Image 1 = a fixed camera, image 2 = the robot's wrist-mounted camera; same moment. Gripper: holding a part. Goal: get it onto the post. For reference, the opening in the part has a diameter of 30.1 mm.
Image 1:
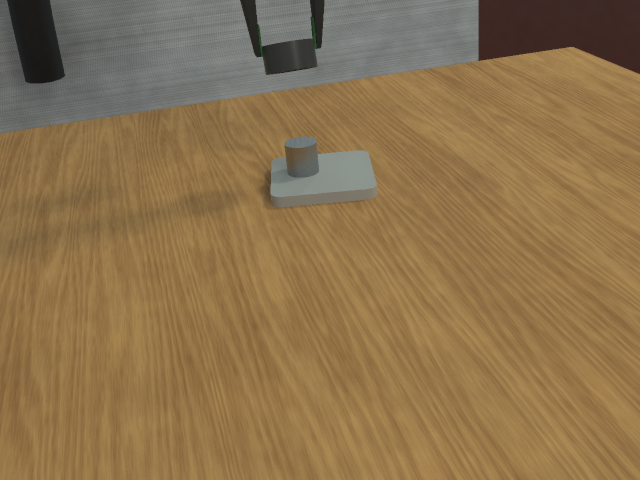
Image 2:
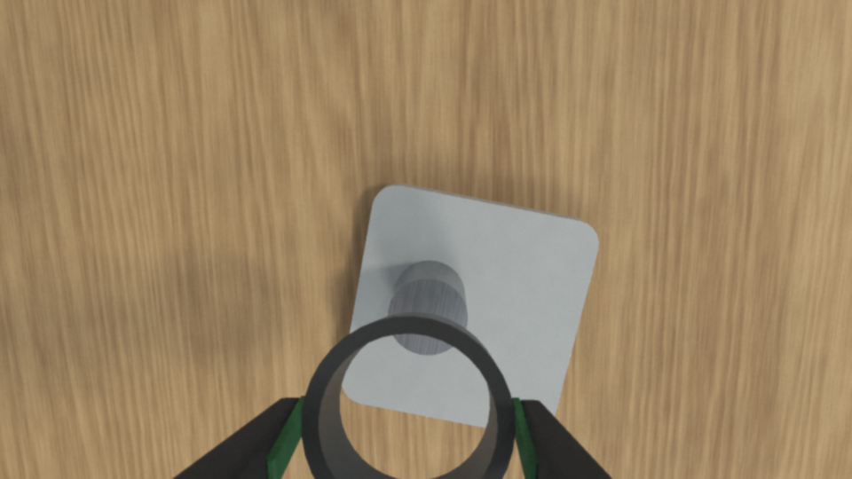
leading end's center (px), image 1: (291, 70)
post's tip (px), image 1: (300, 142)
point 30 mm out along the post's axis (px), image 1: (296, 101)
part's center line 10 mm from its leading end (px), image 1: (289, 56)
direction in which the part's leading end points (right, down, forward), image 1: [0.16, 0.97, 0.18]
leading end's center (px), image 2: (414, 402)
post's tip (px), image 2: (427, 317)
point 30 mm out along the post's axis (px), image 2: (424, 359)
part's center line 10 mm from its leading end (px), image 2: (410, 413)
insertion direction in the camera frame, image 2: [0.03, -0.20, 0.98]
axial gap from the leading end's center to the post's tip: 5.2 cm
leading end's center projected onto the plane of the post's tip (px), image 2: (423, 317)
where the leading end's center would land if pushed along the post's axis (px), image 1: (298, 142)
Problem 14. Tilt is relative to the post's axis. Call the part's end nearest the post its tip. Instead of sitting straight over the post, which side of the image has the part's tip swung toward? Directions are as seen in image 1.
Right
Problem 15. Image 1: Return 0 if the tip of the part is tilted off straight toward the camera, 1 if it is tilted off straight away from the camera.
0
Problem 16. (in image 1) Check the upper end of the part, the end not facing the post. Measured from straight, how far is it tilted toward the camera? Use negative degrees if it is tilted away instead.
-16.0°
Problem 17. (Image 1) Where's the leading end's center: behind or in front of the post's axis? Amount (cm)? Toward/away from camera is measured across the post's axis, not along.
0.0 cm
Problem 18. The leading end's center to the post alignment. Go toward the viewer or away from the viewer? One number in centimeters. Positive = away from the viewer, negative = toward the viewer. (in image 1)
0.0
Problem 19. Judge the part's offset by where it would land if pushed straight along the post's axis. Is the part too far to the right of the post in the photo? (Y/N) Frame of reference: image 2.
N
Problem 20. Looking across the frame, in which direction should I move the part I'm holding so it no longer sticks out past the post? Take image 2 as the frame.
To the right.
